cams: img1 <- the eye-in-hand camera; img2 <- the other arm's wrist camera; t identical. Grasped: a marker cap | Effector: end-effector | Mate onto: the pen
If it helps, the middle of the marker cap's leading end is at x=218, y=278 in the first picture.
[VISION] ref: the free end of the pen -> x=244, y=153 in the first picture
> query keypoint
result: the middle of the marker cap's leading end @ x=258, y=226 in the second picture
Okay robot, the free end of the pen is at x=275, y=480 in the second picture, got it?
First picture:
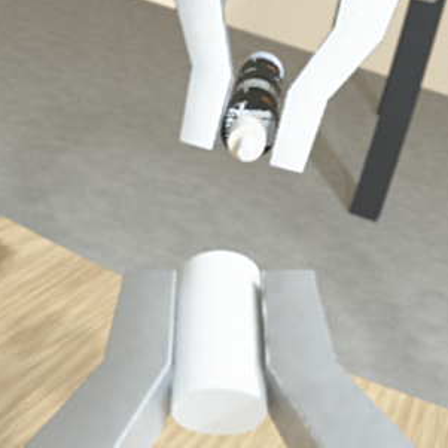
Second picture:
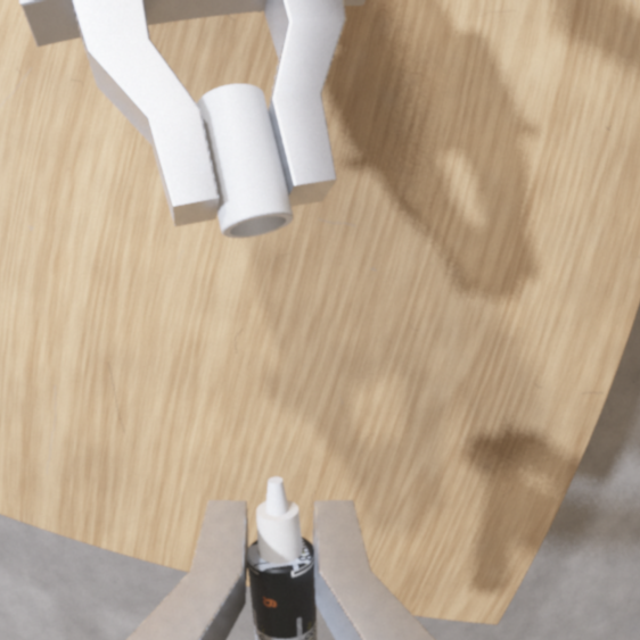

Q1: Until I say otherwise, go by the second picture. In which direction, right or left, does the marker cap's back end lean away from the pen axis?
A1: Left
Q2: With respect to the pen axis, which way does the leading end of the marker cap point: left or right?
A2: Right
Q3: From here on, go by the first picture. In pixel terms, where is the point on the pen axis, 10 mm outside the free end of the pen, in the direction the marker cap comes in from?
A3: x=241, y=164
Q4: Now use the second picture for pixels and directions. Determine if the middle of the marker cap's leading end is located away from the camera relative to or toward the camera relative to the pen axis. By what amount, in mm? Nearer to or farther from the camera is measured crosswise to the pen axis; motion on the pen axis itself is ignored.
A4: Away, 8.2 mm
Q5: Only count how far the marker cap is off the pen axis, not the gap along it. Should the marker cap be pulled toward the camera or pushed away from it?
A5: pulled
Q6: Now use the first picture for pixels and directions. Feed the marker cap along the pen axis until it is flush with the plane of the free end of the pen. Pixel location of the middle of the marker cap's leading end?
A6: x=239, y=180
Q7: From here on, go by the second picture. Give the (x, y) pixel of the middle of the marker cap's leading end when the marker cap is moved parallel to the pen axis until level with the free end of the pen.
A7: x=273, y=464
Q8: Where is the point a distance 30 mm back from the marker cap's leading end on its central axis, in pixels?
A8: x=231, y=110
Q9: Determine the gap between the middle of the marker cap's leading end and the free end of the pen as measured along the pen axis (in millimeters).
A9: 58.9 mm
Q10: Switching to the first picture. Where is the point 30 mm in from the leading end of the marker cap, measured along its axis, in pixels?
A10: x=219, y=401
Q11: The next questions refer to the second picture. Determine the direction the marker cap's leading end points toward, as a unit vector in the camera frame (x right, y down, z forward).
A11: [0.22, 0.97, -0.10]
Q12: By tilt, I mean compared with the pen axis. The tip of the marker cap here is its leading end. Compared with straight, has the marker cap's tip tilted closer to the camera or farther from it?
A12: Closer to the camera.
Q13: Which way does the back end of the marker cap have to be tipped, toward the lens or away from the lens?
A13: Toward the lens
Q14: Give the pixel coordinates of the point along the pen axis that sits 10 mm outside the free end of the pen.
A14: x=273, y=442
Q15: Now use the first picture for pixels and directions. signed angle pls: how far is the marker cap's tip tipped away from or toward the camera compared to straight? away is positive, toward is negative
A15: -19°
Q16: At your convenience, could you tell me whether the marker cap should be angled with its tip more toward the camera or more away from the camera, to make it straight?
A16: Away
